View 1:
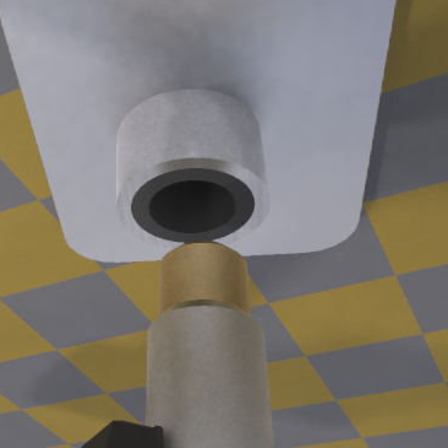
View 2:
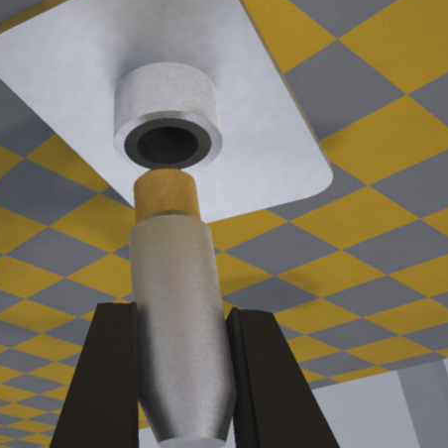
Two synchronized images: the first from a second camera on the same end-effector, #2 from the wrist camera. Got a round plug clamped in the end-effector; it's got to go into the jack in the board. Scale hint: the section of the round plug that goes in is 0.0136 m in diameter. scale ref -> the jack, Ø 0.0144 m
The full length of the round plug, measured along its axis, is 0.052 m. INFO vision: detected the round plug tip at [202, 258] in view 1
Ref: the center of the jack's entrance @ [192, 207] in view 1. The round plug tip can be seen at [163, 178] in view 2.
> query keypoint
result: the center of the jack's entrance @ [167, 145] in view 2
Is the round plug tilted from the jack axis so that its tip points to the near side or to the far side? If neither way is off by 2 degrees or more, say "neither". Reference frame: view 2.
neither
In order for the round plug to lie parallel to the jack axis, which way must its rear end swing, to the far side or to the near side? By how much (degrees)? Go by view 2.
near side, 0.8 degrees
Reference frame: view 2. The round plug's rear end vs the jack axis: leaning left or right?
right
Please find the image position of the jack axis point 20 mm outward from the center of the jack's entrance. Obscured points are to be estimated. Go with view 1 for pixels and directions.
[199, 314]
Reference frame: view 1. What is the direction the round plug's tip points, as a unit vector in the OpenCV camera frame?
[0.09, -0.74, 0.67]
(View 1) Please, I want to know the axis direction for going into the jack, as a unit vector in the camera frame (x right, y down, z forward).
[0.06, -0.75, 0.66]
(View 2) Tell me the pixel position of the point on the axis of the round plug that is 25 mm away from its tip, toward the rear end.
[175, 287]
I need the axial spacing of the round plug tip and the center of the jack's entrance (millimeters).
9.4 mm
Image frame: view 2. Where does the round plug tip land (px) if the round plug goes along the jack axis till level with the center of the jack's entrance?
[161, 145]
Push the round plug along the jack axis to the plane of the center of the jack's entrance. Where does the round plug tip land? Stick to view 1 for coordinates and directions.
[198, 210]
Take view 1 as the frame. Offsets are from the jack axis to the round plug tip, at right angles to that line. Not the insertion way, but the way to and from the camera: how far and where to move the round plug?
0.9 mm closer to the camera
